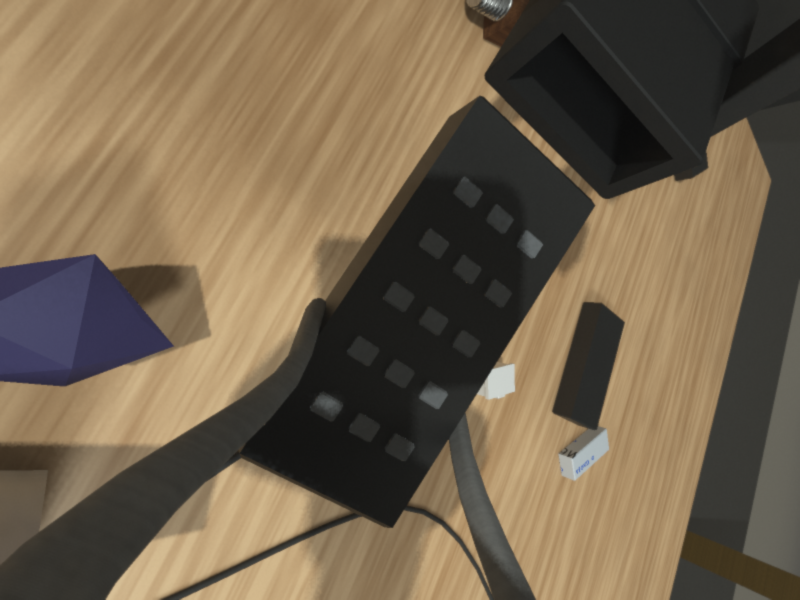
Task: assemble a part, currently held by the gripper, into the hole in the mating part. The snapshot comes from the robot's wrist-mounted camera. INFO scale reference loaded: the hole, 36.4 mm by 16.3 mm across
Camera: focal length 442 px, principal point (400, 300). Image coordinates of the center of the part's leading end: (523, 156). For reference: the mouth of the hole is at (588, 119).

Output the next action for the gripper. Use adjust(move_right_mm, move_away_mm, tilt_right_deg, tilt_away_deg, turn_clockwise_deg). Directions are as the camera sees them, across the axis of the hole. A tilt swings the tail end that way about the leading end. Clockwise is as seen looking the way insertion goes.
adjust(8.9, -2.2, 6, -14, 0)
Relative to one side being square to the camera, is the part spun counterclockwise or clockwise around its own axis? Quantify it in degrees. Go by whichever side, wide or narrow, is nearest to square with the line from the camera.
22 degrees clockwise
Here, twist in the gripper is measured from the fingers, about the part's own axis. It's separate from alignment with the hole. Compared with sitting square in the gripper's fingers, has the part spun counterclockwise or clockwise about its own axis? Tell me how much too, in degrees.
0 degrees
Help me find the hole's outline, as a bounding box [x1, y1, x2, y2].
[506, 32, 673, 185]
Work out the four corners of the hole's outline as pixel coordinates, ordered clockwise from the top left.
(506, 80), (562, 32), (673, 158), (608, 185)
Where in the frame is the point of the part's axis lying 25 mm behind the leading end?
(461, 252)
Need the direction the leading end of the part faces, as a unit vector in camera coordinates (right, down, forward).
[0.55, -0.83, 0.08]
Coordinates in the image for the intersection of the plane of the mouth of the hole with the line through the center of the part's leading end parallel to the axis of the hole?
(547, 111)
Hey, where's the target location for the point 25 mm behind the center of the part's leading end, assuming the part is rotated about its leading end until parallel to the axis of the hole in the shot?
(477, 247)
